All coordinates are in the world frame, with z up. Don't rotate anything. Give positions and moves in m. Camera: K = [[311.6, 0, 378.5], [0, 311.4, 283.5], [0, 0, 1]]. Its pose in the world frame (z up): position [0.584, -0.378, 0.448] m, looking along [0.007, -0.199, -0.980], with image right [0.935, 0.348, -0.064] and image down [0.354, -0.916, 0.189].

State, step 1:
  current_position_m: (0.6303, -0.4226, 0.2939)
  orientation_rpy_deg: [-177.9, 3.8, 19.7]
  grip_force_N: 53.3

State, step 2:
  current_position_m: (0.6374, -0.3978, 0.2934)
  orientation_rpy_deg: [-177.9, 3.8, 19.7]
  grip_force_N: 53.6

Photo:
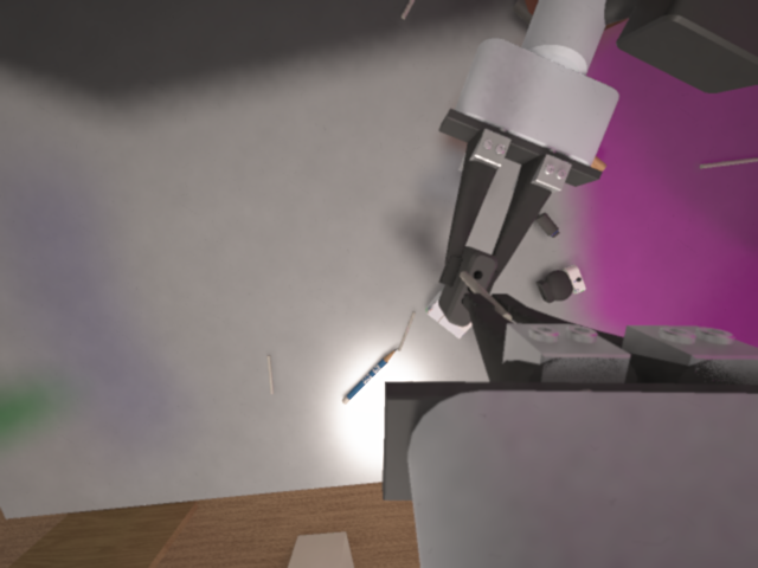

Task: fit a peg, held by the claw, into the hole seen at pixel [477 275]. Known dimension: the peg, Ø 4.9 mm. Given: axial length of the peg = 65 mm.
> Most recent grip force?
53.6 N

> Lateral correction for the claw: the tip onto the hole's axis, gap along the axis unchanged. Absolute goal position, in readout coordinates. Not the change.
(0.6455, -0.3948, 0.2928)

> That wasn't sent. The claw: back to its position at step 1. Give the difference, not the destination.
(-0.0071, -0.0248, 0.0005)
